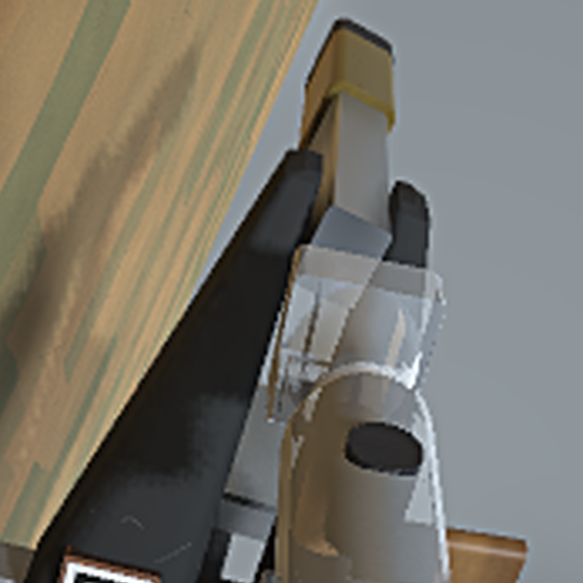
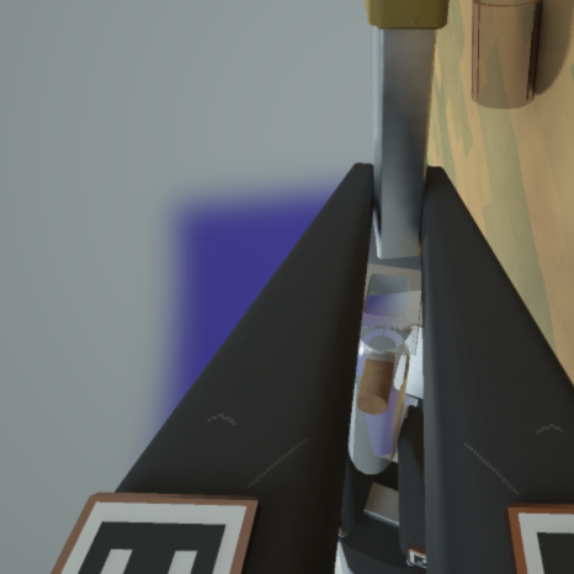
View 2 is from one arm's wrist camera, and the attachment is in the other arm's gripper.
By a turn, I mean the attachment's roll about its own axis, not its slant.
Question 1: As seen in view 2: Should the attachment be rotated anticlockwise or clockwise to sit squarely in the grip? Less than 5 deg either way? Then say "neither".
clockwise
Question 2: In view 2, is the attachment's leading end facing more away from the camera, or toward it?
toward
